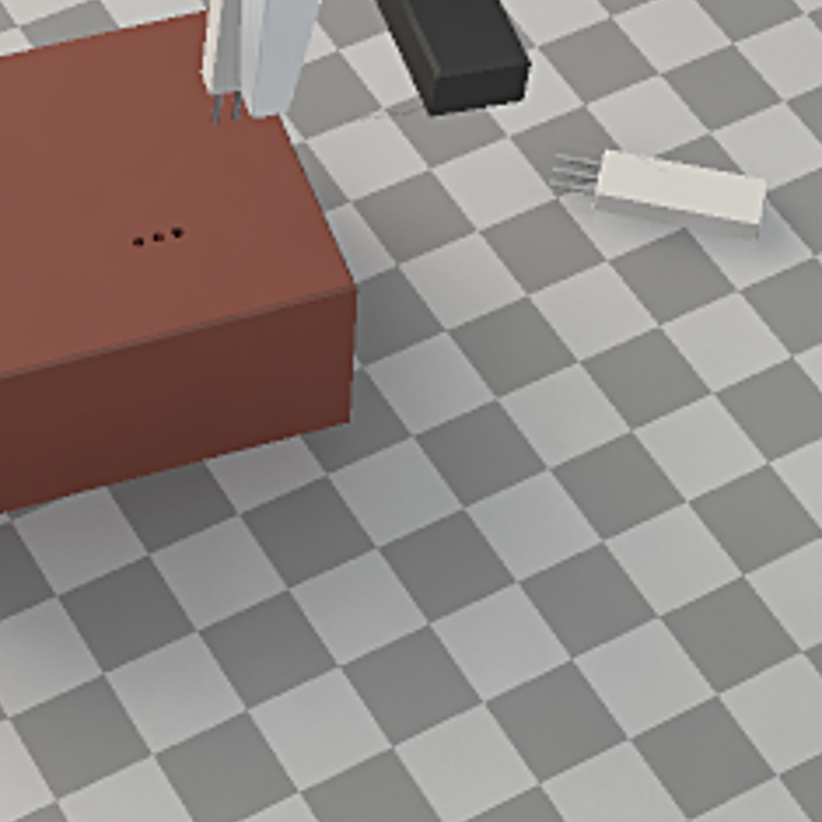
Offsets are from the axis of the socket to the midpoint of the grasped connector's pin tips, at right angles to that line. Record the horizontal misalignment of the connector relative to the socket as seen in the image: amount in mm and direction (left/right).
10 mm right
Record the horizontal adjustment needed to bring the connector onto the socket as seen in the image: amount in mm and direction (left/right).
10 mm left
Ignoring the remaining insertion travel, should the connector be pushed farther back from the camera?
No.
